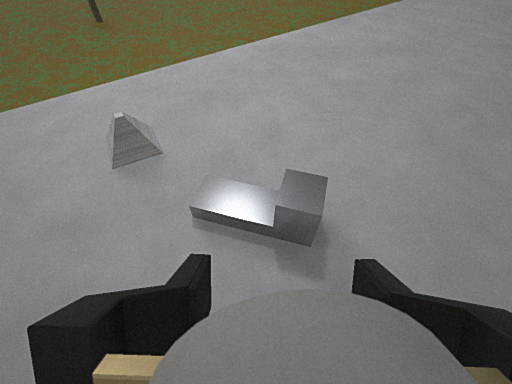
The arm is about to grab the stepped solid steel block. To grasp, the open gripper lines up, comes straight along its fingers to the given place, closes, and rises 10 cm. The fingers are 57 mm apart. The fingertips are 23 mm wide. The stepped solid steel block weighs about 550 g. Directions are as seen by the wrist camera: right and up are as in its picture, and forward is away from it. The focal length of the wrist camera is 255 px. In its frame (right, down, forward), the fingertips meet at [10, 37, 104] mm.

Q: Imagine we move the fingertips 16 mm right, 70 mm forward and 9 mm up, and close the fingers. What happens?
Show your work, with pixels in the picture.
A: Open fingertips: [252, 231] and [336, 234]
Their height above the table: 15 mm
Way in: clear.
The fingers overlap it by 12 mm from their tips.
Width at the pads: 29 mm
Once gripped, the pads press on it about 5° from head-on.
Weight: about 550 g
Center of mass: [269, 206]
The pads can hold that.
Answer: It's held firmly, and lifts cleanly.
